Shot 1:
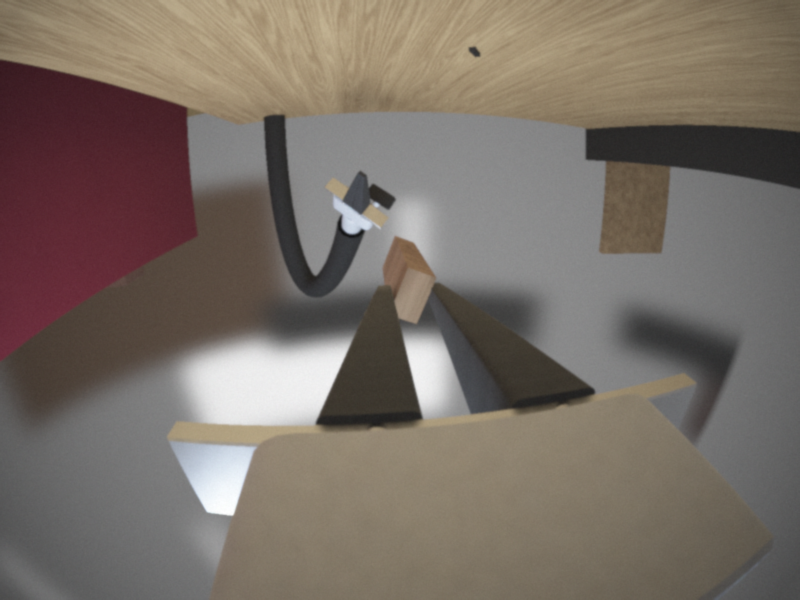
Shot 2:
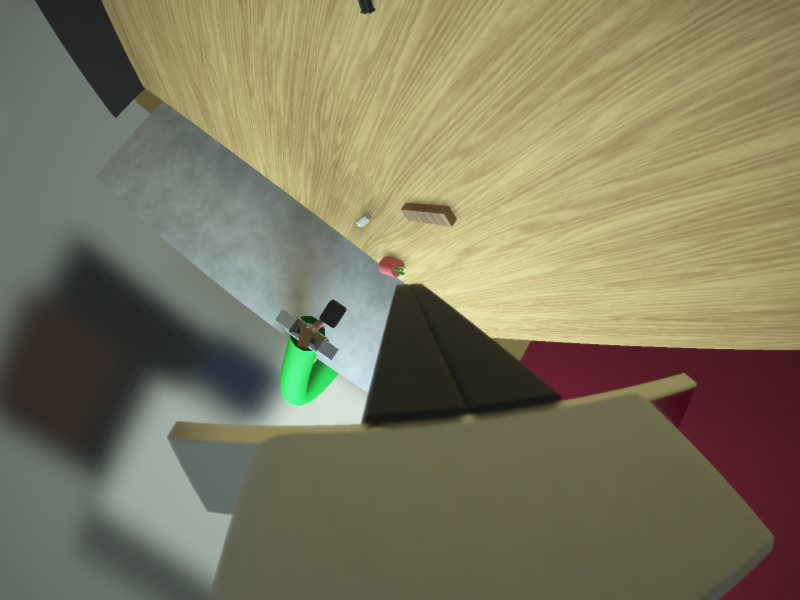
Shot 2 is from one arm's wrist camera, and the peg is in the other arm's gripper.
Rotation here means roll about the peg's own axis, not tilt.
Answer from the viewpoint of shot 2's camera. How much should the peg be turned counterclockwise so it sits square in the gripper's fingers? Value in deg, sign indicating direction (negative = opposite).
-23
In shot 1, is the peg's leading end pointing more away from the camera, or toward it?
Away
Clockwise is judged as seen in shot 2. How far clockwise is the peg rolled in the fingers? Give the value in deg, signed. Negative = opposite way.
-23
